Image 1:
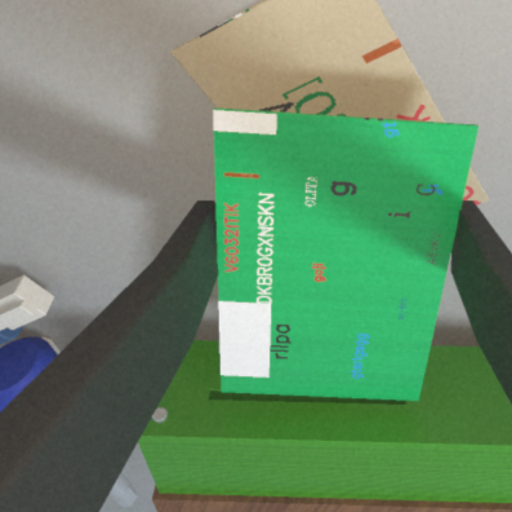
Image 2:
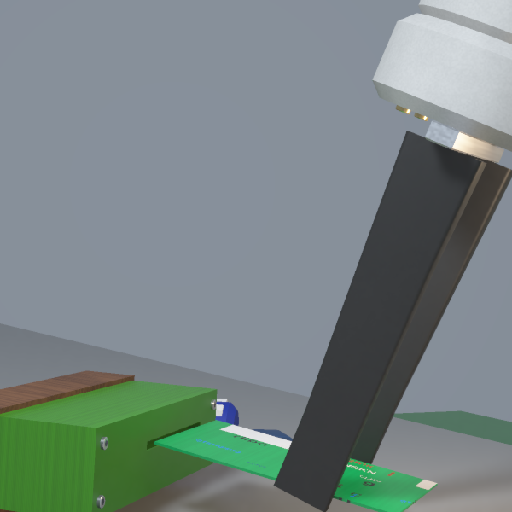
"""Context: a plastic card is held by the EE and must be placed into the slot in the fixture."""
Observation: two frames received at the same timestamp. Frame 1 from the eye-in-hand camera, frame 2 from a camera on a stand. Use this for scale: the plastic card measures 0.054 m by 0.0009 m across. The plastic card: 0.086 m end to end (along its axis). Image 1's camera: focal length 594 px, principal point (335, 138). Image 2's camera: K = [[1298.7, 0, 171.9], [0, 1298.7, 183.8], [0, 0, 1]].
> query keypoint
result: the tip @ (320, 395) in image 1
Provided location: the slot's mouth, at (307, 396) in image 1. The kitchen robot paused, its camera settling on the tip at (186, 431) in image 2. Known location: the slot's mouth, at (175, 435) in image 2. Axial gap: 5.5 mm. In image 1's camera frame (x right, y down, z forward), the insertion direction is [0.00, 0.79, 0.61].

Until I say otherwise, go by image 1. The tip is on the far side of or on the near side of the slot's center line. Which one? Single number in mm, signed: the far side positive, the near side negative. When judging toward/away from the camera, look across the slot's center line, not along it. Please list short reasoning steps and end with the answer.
Image 1: tip at (320, 395), slot at (307, 396)
Image 2: tip at (186, 431), slot at (175, 435)
Let g be the gap along the axis, d the offset away from image 1's camera, and s the offset to the right in image 1
s ≈ 3.7 mm
In image 1 it looks 0.0 mm out along the axis: 0.48 g + 0.88 d - 0.02 s = 0.0
In image 2 it looks 3.7 mm out along the axis: 0.94 g + 0.09 d - 0.32 s = 3.7
Solving: g = 5.5 mm, d = -2.9 mm
Answer: -2.9
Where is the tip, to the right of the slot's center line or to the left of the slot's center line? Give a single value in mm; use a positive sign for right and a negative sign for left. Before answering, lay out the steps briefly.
Tip at (320, 395), slot at (307, 396)
Gap along the axis ≈ 5.5 mm
Pushed straight in, it lands at (320, 405)
Its miss has a component of 13.3 px right
Scale that way ≈ 3.56 px/mm
Offset = 13.3 / 3.56 = 3.7 mm
Answer: 3.7
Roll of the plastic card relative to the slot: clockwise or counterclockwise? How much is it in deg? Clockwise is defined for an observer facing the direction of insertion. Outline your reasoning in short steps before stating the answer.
Across its tip, its midline runs from (226, 391) to (413, 399)
Matched to the slot, that would run from (227, 389) to (413, 401)
So it's rolled about 1° counterclockwise
Answer: Counterclockwise, 1 deg
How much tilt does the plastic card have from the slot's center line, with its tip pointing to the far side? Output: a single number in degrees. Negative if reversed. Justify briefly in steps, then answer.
If it were straight, the plastic card would be seen about 29° from end-on
It's seen about 37° from end-on
Its back end leans 37 - 29 = 8° to the far side, so its tip points to the near side
Answer: -8
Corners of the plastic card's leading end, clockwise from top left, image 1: (226, 389), (413, 398), (413, 401), (226, 392)
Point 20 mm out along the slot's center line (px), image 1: (305, 356)
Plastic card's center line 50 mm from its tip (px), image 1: (334, 254)
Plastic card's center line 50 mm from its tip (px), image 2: (316, 469)
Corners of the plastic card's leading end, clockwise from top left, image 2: (155, 440), (214, 420), (214, 422), (155, 443)
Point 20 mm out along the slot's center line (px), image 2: (227, 441)
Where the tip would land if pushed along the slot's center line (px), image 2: (172, 429)
